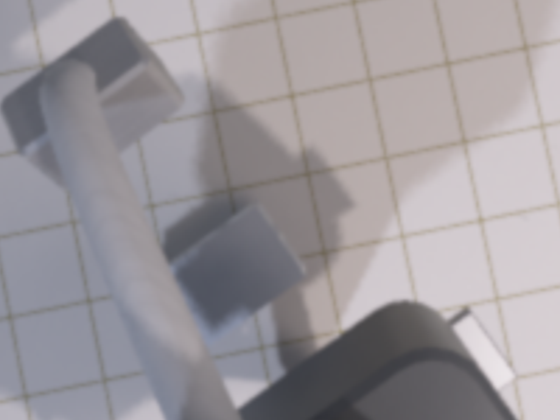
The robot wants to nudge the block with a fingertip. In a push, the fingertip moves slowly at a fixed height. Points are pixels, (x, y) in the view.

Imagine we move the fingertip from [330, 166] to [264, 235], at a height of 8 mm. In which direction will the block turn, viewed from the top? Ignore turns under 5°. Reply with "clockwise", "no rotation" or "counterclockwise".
no rotation
